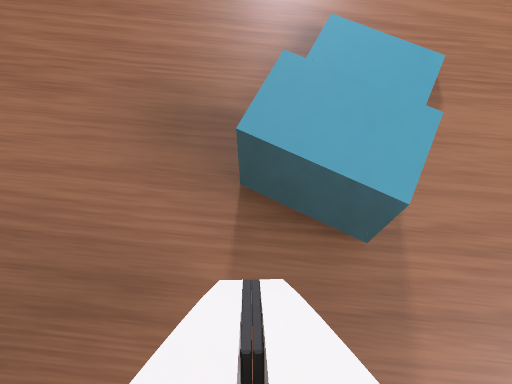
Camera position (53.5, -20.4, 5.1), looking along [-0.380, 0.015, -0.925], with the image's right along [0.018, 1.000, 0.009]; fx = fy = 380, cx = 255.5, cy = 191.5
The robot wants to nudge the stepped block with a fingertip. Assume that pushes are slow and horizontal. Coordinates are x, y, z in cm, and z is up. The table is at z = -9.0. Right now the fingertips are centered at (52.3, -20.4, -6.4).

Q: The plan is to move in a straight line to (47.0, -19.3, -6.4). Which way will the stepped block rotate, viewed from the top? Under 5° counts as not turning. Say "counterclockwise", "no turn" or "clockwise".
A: clockwise

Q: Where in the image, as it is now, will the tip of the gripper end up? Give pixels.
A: (281, 144)

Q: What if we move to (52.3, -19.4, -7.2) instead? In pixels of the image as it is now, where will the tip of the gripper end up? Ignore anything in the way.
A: (282, 308)

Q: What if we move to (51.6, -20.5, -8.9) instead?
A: (248, 293)

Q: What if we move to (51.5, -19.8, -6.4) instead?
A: (271, 277)
